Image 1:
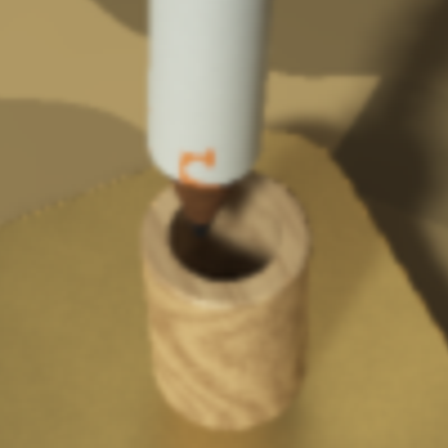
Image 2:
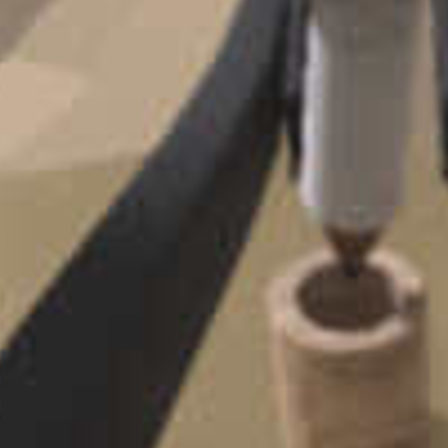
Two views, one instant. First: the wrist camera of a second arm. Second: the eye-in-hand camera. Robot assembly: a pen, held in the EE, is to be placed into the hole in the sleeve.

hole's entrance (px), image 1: [225, 233]
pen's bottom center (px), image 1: [200, 232]
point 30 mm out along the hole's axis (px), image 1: [217, 41]
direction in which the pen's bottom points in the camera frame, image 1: [-0.03, 0.63, 0.77]
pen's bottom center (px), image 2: [350, 279]
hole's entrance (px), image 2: [348, 296]
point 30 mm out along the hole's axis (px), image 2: [337, 86]
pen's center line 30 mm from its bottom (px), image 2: [361, 83]
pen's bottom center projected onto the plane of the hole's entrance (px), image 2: [350, 280]
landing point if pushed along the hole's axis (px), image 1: [200, 234]
